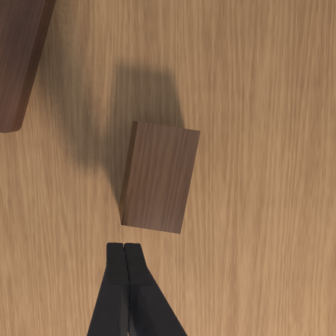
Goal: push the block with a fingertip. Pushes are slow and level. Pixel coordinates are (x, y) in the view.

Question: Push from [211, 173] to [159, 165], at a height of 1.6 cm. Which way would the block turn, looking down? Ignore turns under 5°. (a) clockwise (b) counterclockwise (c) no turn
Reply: b
